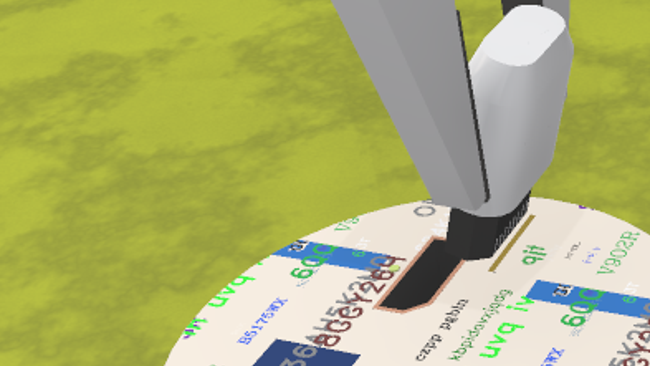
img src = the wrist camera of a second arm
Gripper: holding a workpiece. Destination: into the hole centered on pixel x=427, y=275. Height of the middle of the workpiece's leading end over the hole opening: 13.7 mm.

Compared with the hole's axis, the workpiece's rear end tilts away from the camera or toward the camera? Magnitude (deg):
toward, 9°

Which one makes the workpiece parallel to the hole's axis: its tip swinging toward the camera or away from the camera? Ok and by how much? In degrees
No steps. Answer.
toward, 9°

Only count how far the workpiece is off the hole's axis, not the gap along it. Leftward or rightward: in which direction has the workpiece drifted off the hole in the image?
Rightward

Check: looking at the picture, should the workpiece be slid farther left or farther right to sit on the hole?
Farther left

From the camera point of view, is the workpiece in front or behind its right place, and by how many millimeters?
In front, 8.1 mm

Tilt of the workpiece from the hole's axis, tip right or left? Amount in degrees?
left, 14°

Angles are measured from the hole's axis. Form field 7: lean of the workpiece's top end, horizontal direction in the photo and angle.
Right, 14°

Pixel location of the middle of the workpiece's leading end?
x=490, y=227

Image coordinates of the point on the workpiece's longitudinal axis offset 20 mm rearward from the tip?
x=505, y=143

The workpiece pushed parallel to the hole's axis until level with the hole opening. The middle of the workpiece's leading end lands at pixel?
x=499, y=286

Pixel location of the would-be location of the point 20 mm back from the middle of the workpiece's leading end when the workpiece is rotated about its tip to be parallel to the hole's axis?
x=474, y=135

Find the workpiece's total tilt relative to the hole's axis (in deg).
17°
